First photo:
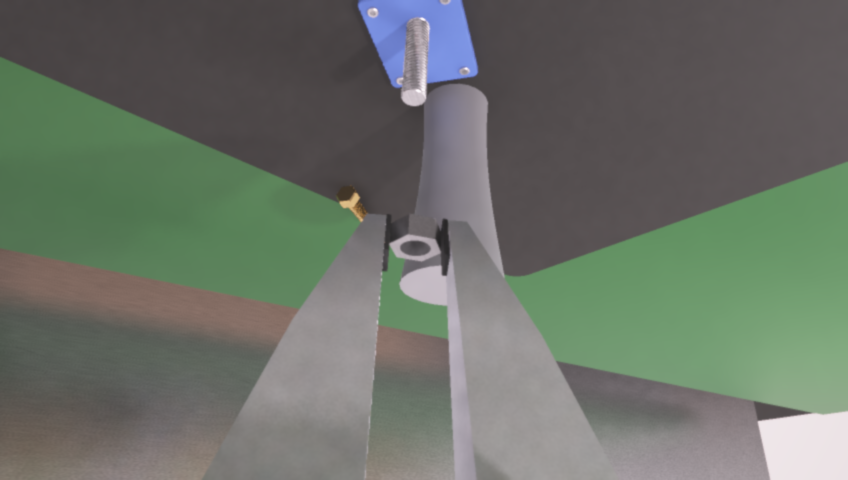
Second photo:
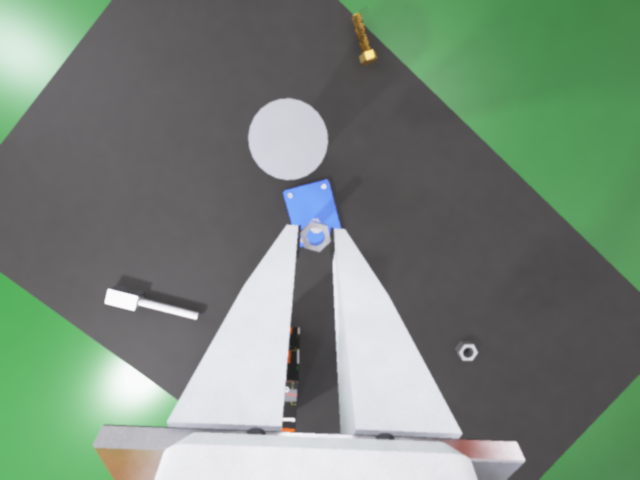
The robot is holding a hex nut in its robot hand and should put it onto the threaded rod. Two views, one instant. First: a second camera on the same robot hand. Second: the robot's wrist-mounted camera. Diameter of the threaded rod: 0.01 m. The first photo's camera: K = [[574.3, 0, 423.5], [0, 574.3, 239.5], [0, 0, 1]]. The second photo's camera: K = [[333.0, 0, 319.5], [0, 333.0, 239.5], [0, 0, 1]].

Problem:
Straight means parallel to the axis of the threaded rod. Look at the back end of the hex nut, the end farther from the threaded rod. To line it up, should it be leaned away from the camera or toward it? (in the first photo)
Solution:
Away
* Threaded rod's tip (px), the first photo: (413, 98)
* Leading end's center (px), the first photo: (416, 227)
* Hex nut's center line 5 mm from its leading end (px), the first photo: (415, 239)
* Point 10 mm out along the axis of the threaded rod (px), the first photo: (412, 118)
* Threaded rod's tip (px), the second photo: (316, 227)
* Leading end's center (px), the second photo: (315, 234)
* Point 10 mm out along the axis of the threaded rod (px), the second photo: (317, 228)
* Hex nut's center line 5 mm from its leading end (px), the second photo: (315, 235)
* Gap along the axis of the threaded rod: 57.4 mm
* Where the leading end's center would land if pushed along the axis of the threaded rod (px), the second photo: (312, 226)
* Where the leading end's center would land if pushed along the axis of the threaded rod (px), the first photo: (422, 99)
